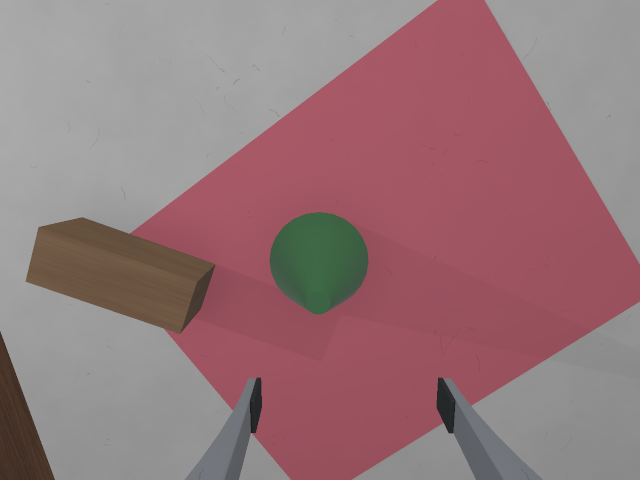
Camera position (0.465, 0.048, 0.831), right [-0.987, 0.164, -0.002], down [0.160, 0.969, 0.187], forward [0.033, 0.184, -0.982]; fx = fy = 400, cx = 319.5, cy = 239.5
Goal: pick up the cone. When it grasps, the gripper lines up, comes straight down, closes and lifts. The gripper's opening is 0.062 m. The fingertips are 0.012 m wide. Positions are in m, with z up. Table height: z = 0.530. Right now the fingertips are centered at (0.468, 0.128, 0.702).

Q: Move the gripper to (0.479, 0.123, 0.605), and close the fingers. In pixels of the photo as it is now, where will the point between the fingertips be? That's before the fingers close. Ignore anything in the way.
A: (317, 295)

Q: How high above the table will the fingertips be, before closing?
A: 0.075 m

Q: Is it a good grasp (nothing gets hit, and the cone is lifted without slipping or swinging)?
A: Yes
